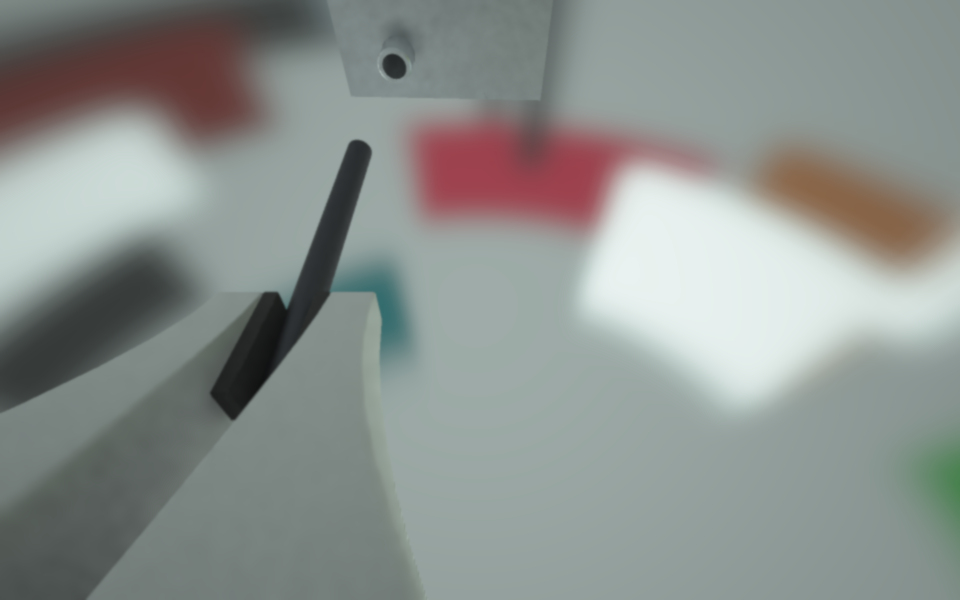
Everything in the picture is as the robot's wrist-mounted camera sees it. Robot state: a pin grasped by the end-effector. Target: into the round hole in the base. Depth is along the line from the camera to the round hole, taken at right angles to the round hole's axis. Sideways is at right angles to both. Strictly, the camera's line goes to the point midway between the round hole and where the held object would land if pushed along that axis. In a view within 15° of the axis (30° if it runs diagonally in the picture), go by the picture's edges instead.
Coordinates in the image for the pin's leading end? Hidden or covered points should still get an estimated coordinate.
(360,148)

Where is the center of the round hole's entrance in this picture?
(394,66)

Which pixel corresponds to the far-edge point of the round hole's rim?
(390,77)

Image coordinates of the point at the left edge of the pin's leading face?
(351,144)

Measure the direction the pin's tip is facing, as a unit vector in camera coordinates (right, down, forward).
[0.04, -0.81, 0.58]

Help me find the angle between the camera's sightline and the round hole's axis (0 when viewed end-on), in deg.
27

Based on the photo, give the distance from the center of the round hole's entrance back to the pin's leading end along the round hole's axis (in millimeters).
36.5

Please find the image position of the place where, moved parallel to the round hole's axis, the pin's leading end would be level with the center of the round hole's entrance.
(387,69)

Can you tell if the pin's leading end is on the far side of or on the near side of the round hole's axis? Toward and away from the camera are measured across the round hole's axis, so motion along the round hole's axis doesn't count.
Far side

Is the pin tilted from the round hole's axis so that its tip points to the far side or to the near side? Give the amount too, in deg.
0°
